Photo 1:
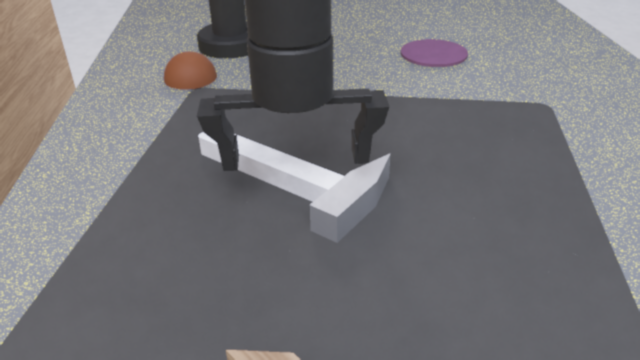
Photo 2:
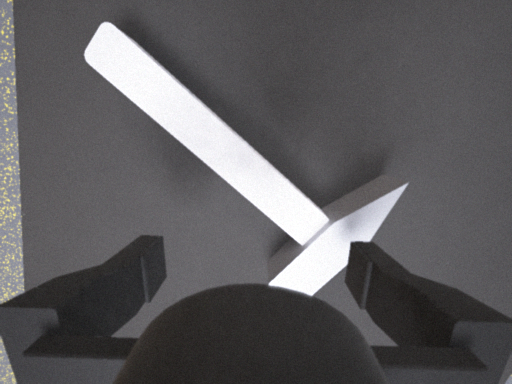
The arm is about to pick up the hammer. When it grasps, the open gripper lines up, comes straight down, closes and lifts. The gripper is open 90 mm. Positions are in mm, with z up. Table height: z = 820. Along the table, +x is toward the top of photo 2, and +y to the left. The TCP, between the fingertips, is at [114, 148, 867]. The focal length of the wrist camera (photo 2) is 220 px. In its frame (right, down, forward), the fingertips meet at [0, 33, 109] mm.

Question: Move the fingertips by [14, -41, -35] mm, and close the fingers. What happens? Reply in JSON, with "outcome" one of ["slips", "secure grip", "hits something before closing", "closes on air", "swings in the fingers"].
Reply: {"outcome": "hits something before closing"}

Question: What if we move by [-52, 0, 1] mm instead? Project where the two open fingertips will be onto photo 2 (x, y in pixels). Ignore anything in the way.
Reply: [174, 341] and [337, 346]

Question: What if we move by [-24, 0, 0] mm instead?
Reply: [170, 297] and [342, 302]
